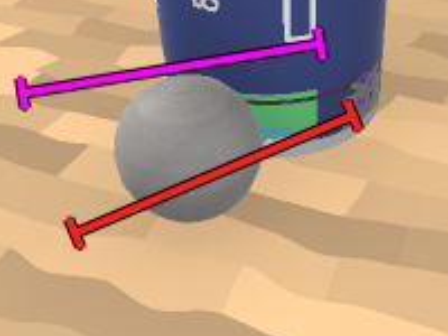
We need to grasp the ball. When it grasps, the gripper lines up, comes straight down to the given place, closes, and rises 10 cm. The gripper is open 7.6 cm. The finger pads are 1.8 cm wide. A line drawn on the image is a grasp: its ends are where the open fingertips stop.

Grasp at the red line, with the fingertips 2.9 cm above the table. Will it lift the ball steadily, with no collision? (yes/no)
no
